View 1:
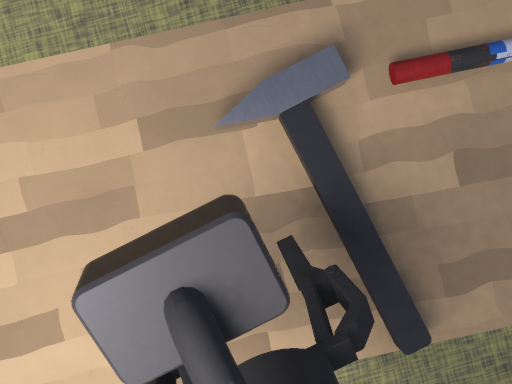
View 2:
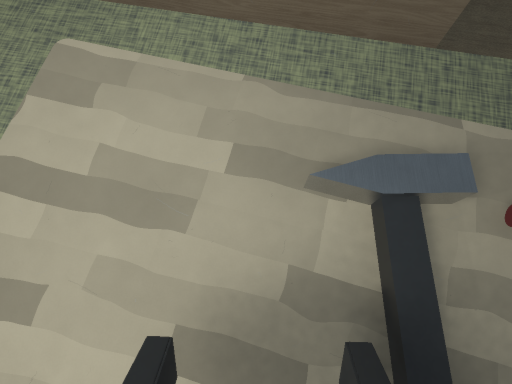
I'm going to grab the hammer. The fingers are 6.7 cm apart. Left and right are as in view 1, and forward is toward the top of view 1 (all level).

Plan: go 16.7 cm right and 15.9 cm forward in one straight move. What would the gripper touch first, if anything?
Nothing
